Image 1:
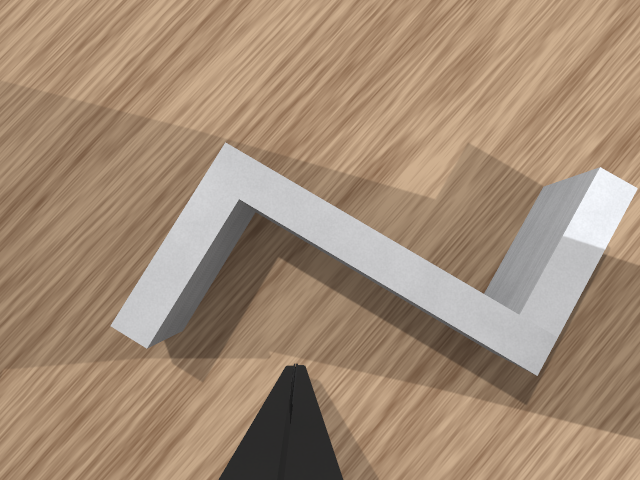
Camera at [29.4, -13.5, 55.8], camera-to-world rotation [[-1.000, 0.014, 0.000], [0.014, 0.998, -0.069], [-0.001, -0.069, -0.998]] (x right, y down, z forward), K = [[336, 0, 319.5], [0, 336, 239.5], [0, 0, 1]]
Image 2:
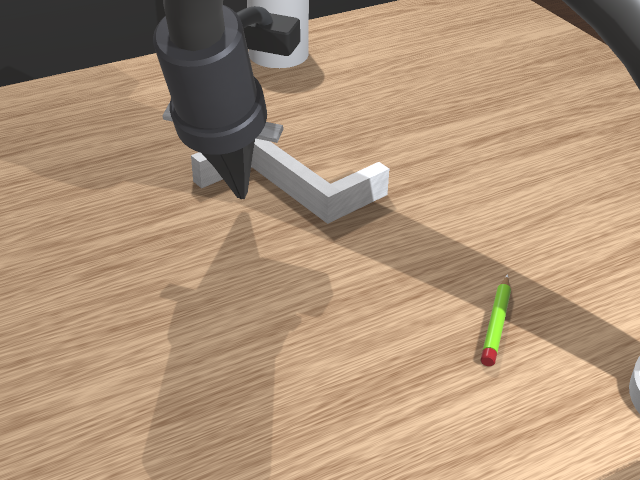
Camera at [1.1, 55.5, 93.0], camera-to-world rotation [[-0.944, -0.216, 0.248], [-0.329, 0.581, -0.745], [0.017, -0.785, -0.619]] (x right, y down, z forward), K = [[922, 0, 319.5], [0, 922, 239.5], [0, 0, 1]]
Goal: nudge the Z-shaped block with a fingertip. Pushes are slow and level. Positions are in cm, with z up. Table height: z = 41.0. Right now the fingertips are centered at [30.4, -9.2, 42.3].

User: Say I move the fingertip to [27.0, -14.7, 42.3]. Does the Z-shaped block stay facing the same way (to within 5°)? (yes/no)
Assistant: yes

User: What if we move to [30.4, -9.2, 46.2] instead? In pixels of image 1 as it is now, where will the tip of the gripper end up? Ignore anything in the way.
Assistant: [286, 418]
